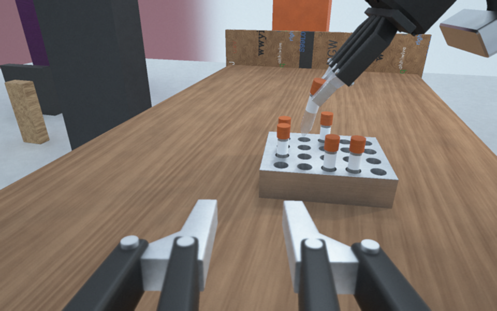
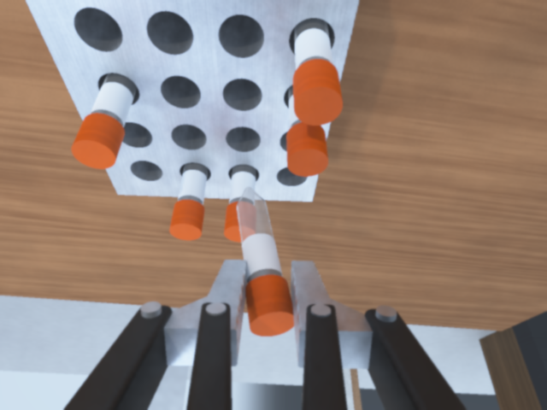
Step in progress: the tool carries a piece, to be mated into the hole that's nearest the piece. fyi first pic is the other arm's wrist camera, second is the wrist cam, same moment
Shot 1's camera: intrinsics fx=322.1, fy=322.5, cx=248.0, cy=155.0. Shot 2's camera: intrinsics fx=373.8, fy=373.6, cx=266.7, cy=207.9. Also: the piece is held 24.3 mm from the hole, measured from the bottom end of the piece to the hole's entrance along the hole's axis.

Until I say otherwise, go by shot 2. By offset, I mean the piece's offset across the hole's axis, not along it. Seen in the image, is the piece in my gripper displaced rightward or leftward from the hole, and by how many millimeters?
Rightward, 3 mm
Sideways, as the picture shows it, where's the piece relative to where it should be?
Too far right
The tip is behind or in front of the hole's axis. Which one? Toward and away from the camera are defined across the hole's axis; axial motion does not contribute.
Behind
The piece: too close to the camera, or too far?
Too far
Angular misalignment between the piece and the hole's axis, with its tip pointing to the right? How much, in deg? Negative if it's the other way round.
-9
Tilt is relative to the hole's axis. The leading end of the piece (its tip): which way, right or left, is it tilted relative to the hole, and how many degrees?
Left, 9°
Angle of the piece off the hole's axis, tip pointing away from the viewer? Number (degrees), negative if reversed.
12
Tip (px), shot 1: [303, 135]
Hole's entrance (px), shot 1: [304, 156]
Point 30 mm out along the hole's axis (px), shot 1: [306, 129]
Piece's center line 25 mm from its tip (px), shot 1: [310, 114]
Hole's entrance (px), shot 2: [243, 139]
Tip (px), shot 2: [248, 189]
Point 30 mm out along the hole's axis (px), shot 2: [239, 195]
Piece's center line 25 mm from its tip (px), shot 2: [256, 235]
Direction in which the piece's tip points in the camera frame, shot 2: [-0.15, -0.69, 0.71]
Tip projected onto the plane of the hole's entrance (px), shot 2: [250, 145]
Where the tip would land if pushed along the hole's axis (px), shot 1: [301, 157]
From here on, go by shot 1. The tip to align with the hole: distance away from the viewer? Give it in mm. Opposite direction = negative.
3
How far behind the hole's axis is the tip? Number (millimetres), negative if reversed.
-3
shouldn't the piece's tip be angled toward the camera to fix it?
yes
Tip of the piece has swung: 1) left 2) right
1
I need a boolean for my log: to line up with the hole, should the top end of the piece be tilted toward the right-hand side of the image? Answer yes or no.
no
